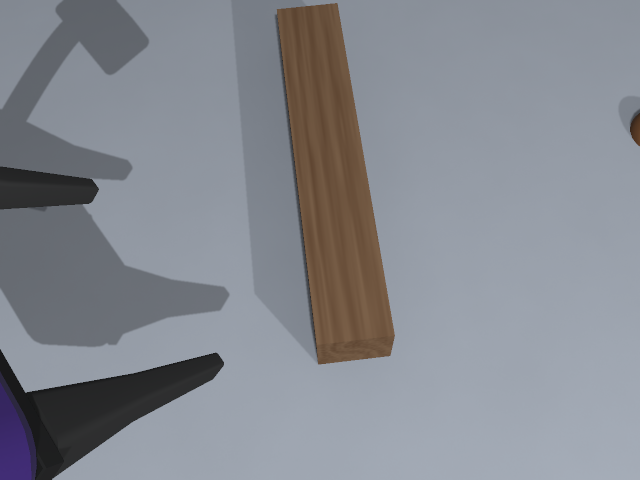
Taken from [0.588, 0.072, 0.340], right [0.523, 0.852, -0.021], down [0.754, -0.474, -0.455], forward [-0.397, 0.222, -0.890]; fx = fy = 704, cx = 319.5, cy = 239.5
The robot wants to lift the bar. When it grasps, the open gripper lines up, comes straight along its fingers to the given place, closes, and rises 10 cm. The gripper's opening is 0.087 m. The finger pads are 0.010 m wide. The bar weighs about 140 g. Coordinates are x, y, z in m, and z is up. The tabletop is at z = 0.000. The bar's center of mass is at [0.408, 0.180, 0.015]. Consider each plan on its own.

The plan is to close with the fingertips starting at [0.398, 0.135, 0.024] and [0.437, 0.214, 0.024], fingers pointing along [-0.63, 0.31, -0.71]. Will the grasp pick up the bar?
Yes.

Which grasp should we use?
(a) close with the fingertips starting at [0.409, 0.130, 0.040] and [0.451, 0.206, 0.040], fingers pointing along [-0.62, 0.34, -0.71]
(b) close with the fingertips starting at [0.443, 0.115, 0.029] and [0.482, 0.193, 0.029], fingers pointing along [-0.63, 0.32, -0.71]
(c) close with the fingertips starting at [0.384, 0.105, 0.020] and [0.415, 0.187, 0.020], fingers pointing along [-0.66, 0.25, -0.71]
(b)

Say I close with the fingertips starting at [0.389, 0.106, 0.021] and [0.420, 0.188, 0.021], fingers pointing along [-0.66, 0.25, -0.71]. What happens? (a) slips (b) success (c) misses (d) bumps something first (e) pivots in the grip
d

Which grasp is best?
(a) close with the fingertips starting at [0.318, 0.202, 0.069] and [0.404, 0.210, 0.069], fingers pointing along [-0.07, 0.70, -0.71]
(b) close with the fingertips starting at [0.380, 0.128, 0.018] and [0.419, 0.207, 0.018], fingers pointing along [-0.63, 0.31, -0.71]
(b)

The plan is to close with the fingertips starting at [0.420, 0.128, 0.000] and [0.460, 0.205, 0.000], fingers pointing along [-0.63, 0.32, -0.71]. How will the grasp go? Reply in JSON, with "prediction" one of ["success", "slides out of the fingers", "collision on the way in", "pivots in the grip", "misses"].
{"prediction": "collision on the way in"}
